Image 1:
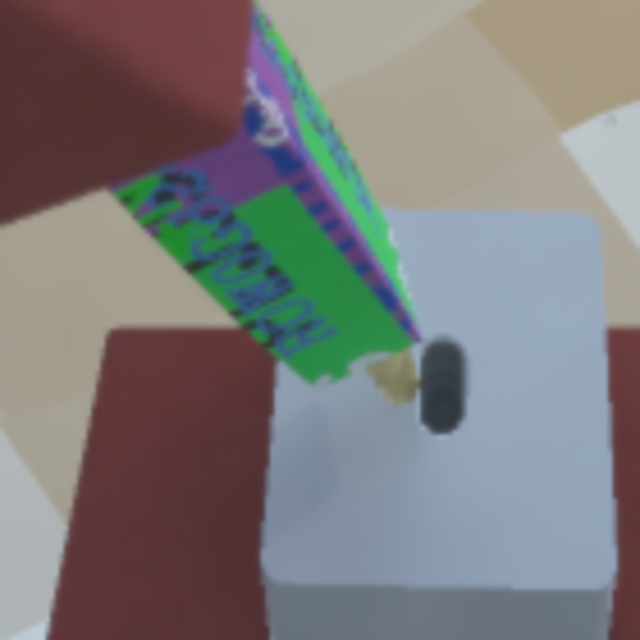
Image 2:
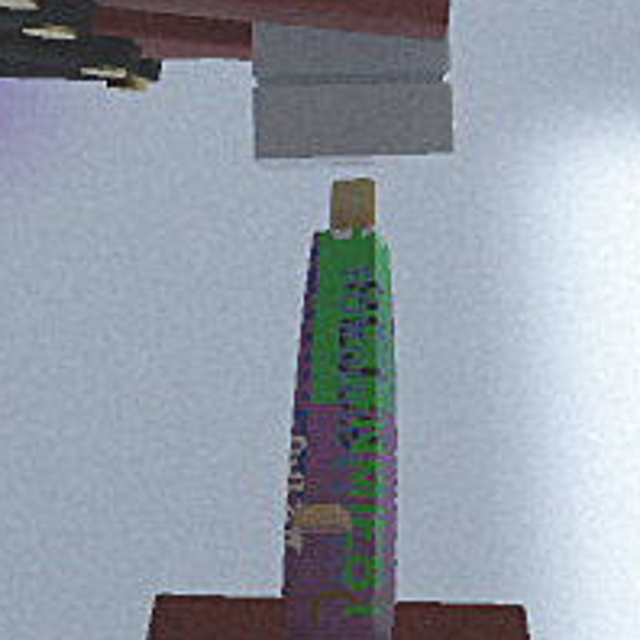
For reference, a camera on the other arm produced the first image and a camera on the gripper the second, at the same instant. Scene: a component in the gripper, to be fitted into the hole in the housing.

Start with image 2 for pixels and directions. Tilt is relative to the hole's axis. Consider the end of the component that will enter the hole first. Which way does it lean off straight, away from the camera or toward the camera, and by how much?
Away from the camera, 19.3°

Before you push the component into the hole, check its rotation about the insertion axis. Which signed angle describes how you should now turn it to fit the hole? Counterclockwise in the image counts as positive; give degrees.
-16.7°

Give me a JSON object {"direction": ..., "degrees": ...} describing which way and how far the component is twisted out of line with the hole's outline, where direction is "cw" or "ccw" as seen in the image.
{"direction": "ccw", "degrees": 16.7}

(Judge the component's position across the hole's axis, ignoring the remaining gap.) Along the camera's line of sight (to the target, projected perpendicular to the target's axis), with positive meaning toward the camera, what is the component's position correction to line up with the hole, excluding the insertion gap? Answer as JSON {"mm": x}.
{"mm": -2.1}

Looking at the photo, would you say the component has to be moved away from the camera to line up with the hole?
Yes

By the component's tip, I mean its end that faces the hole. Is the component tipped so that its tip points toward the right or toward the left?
Its tip points toward the right.

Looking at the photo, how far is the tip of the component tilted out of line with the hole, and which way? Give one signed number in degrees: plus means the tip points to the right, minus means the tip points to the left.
3.2°
